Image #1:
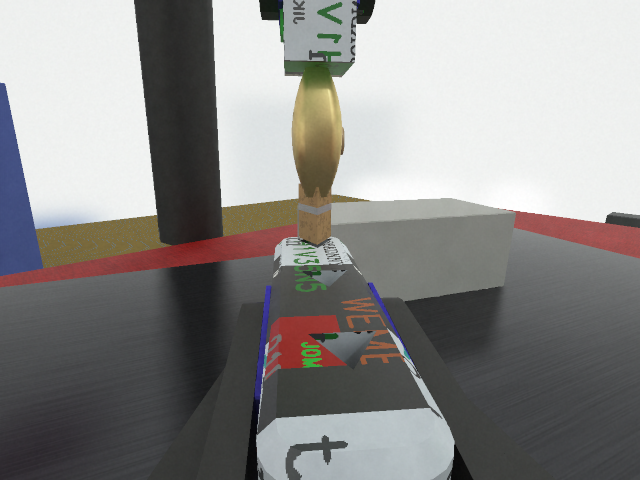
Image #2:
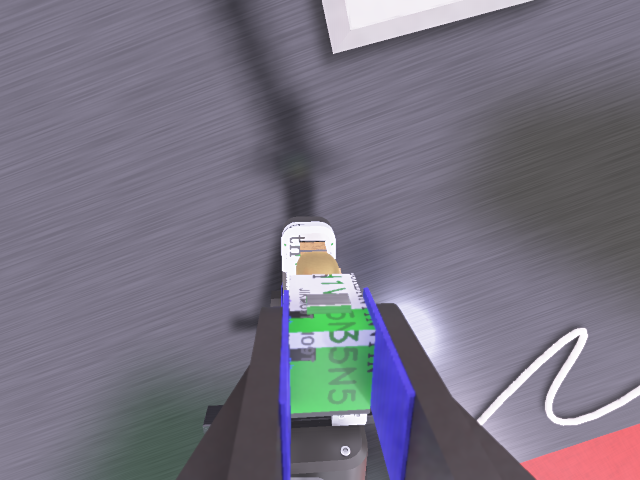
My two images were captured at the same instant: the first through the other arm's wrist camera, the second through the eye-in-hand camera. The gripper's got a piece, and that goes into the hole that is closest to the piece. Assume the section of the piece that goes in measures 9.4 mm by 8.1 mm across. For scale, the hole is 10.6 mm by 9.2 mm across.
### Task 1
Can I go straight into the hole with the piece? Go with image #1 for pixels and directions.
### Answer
Yes. It's lined up and straight, so guide it straight in.
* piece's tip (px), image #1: (315, 239)
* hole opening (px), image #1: (315, 241)
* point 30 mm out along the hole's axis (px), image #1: (316, 133)
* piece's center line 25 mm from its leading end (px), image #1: (316, 150)
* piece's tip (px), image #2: (312, 248)
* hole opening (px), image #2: (312, 248)
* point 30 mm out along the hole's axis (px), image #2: (317, 283)
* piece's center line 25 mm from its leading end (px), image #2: (316, 276)
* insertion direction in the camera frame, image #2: [-0.08, -0.33, 0.94]
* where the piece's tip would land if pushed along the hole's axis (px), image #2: (312, 248)
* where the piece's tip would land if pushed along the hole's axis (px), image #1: (315, 241)
